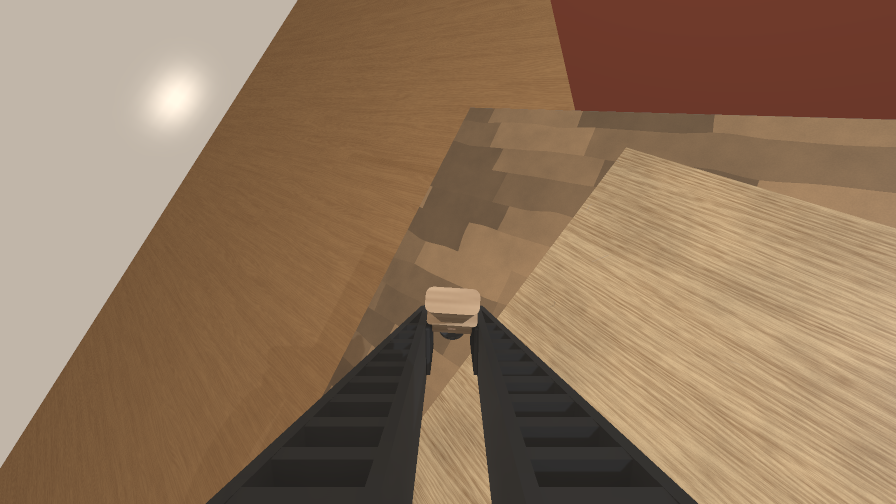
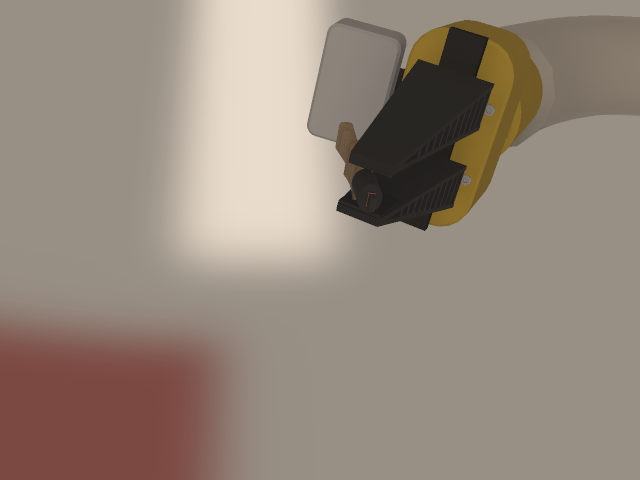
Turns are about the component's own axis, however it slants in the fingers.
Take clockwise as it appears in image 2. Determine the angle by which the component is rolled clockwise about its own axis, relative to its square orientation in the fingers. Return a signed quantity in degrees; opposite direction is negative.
-4
